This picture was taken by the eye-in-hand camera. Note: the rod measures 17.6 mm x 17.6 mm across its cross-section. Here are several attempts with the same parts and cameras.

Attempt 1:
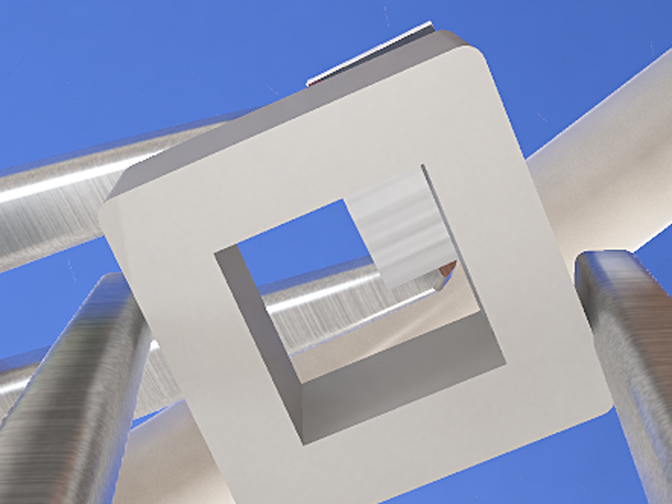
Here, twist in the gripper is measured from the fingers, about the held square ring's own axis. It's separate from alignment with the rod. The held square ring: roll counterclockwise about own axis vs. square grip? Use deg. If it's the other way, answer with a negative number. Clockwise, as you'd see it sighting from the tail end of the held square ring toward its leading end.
+20
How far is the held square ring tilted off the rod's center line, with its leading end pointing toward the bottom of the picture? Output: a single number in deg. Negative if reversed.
+1
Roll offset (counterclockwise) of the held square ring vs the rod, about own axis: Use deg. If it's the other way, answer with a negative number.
-3
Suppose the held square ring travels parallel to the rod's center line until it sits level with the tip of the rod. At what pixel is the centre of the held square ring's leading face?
(351, 239)
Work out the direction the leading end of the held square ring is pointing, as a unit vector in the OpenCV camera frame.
[0.01, -0.27, 0.96]

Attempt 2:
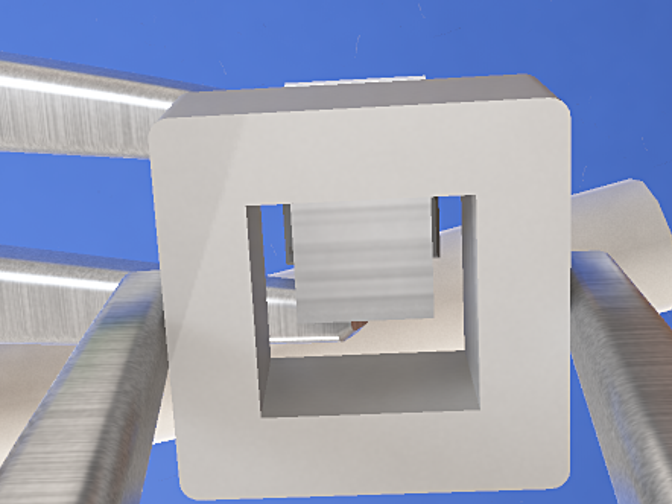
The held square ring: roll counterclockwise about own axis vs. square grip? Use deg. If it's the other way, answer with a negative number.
0
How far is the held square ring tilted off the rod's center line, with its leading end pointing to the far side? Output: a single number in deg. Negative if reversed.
0
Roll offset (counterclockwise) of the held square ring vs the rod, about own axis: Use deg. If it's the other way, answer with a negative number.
0
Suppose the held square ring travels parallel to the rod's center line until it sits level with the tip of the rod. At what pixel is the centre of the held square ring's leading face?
(362, 255)
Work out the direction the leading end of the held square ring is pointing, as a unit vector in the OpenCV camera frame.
[0.05, -0.27, 0.96]

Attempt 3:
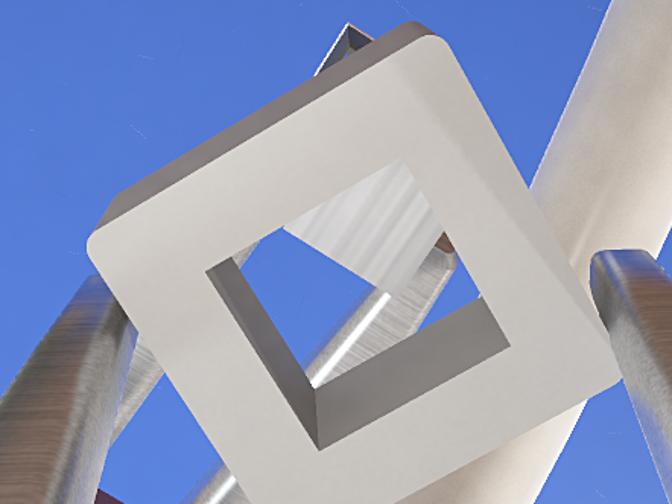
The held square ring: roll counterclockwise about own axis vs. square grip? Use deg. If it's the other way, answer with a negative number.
+27
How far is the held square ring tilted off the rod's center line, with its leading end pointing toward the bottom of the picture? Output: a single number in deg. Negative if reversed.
+1
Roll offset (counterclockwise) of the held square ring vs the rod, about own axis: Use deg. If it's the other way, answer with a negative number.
-27
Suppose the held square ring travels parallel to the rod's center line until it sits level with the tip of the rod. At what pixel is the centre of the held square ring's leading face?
(349, 248)
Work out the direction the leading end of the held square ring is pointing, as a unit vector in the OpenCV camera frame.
[0.01, -0.26, 0.96]

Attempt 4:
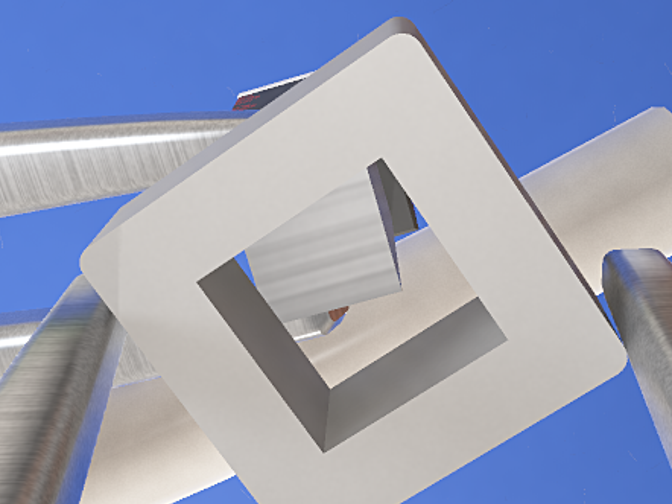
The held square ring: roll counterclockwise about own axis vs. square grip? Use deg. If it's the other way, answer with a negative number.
+32
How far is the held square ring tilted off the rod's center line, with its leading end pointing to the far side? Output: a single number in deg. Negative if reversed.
0
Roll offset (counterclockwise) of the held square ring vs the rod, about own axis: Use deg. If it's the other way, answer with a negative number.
+19
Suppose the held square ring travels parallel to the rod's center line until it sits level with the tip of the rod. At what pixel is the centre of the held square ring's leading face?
(355, 258)
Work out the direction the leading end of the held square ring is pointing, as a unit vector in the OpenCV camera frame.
[0.08, -0.28, 0.96]

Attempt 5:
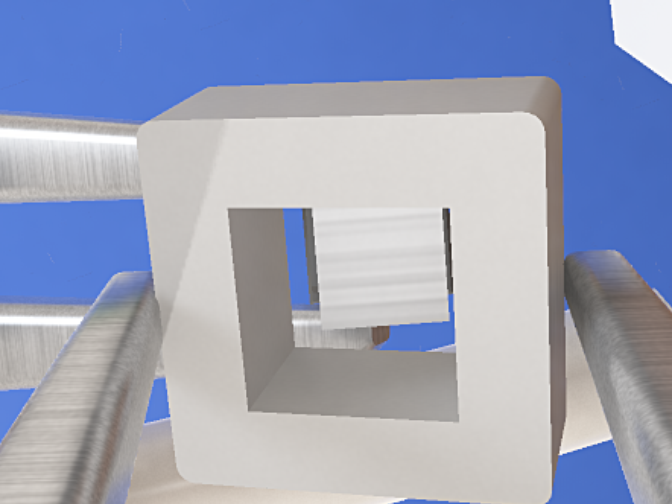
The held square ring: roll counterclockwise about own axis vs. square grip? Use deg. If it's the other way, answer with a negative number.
+1
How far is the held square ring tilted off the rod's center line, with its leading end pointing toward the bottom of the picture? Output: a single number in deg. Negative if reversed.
-11
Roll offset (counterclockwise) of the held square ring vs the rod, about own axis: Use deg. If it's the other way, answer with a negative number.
-2
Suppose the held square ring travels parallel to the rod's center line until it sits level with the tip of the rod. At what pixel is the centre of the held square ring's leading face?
(379, 241)
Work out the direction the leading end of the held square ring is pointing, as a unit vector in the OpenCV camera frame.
[0.29, -0.32, 0.90]

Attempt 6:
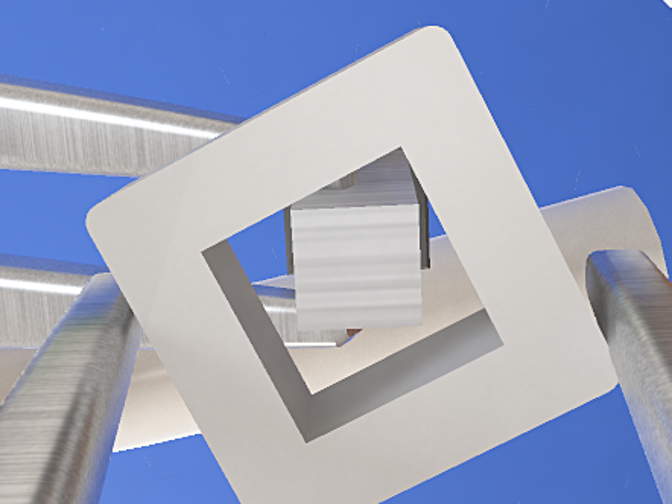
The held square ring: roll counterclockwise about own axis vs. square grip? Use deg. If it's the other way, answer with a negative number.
+25
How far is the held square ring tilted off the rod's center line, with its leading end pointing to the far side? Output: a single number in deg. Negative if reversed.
+6
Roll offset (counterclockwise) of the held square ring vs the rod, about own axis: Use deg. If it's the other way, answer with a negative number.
+25
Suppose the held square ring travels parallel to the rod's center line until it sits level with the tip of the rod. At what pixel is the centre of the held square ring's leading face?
(352, 231)
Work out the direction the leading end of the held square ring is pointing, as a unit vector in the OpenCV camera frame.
[0.06, -0.18, 0.98]

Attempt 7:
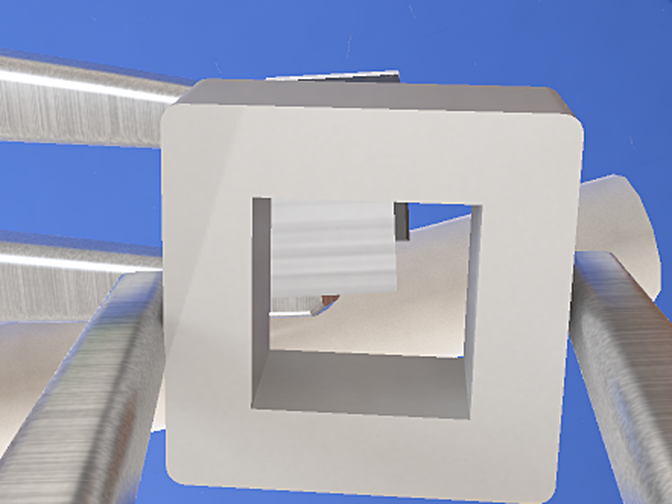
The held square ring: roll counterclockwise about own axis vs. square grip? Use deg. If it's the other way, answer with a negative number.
-4
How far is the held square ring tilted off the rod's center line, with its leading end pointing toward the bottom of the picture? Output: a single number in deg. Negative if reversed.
0
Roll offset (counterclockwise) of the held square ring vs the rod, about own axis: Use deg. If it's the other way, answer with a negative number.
-4
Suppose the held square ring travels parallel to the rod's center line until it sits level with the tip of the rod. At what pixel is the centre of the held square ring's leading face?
(366, 229)
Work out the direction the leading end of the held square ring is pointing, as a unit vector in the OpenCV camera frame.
[0.10, -0.28, 0.95]

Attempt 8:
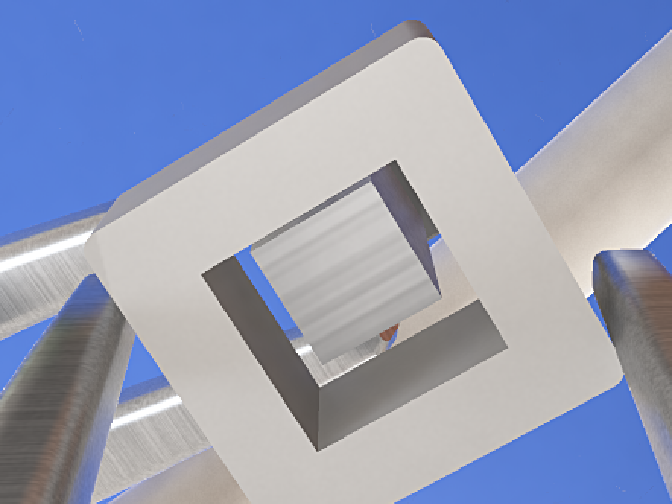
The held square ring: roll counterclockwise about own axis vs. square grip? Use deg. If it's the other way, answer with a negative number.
+28
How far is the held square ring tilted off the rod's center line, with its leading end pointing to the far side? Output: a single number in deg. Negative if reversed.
0
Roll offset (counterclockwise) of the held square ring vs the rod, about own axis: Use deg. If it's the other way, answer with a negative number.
0
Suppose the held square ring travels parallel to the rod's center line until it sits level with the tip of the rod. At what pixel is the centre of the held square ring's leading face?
(352, 260)
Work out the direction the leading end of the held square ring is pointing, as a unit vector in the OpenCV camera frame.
[0.05, -0.28, 0.96]
